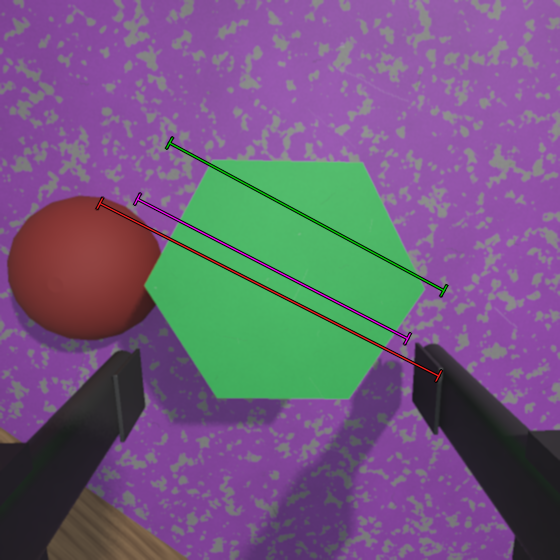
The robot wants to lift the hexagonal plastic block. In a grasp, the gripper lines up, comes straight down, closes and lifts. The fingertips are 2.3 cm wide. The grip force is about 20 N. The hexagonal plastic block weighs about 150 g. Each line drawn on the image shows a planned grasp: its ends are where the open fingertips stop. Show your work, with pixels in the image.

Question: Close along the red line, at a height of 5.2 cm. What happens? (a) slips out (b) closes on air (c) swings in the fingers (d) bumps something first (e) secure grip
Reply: Open fingertips: [99, 203] and [438, 375]
Way in: clear.
Between the pads: nothing. They close 0.8 cm short of it.
Answer: b
